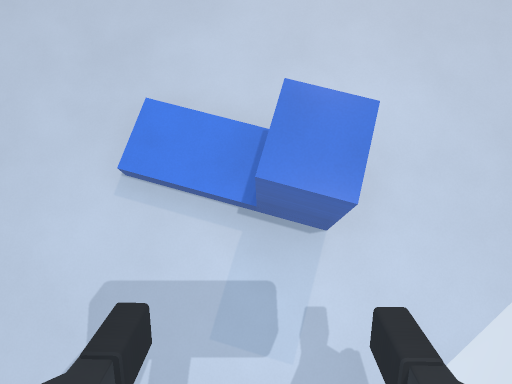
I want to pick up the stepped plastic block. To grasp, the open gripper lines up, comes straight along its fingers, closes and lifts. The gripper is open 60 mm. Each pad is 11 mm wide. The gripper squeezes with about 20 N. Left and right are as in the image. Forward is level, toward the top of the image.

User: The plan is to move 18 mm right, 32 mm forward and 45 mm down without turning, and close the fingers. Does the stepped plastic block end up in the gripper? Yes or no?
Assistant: No

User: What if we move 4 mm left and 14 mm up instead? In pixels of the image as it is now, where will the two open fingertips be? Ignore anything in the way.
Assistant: (114, 330) and (369, 334)

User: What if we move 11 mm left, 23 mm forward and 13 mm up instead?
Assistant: (98, 233) and (333, 236)
